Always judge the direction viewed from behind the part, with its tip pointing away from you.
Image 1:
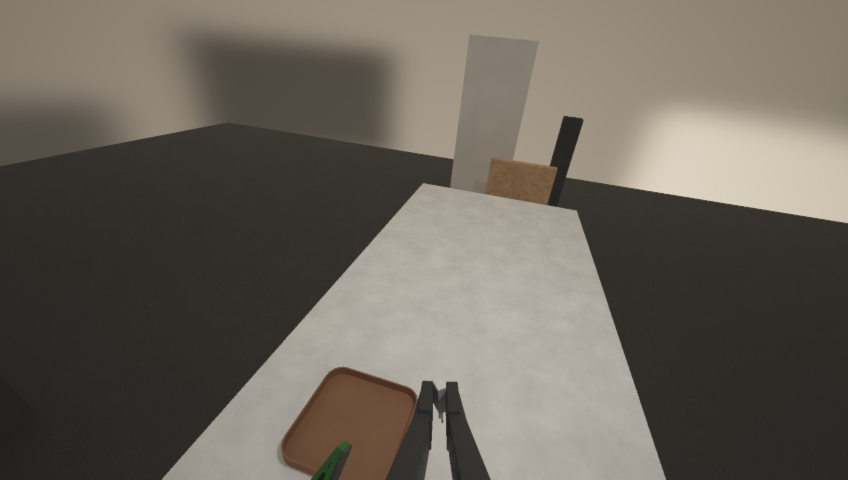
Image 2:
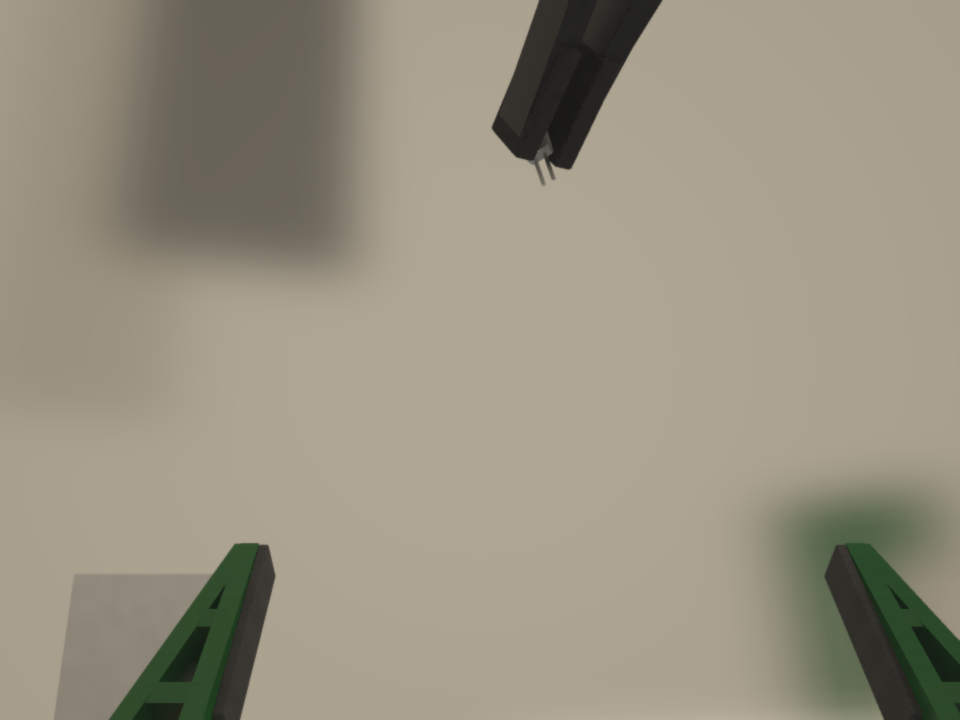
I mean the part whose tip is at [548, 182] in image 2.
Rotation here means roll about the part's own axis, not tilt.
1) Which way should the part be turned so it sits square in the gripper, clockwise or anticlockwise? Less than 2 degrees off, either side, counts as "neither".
Clockwise
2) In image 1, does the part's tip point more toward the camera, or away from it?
Away
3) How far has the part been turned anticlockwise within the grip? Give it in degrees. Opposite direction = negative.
26
